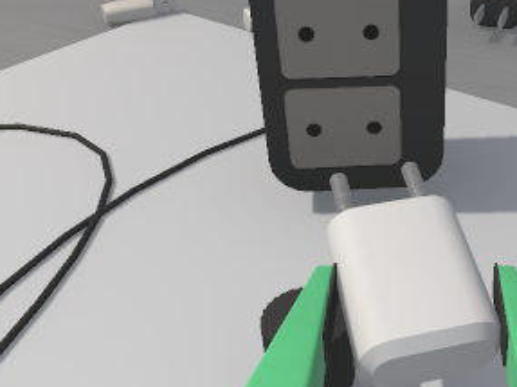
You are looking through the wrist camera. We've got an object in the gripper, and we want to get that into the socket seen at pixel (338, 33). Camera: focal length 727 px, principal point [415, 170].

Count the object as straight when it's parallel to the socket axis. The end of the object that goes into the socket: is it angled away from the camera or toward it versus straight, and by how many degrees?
Toward the camera, 12°
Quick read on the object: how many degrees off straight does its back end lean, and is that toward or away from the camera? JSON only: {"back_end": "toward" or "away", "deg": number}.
{"back_end": "away", "deg": 12}
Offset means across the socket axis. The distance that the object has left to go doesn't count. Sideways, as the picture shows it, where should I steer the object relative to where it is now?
Further left
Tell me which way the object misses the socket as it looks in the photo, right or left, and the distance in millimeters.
Right, 7.9 millimeters
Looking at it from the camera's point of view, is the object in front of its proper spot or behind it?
behind
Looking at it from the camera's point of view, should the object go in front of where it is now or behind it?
front
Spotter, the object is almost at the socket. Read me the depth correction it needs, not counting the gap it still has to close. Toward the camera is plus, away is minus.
+22.0 mm
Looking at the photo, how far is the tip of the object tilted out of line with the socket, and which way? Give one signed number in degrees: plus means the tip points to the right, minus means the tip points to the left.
-10°
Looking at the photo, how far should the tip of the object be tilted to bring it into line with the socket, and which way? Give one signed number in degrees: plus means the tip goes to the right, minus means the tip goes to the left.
10°
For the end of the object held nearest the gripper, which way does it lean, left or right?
right
